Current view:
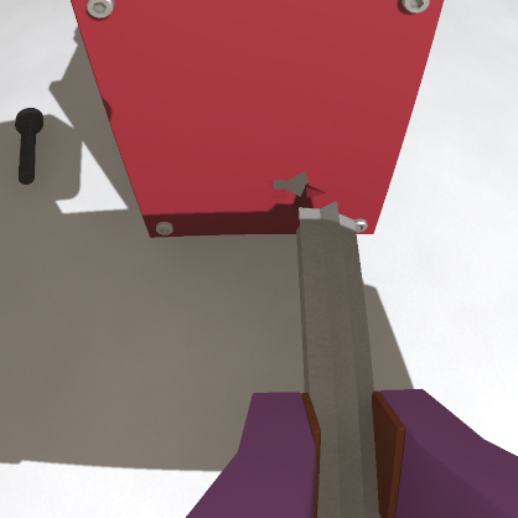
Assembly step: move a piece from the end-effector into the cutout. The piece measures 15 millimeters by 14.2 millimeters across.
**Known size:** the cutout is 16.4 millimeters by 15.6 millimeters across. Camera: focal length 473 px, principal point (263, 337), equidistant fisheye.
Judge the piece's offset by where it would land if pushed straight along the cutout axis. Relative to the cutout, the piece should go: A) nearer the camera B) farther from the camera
A
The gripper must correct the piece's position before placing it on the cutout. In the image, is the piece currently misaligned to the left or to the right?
To the right
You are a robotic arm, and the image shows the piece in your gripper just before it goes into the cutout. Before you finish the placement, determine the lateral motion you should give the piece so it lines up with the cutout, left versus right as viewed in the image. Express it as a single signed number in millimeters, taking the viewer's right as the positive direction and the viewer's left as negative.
-7.0 mm
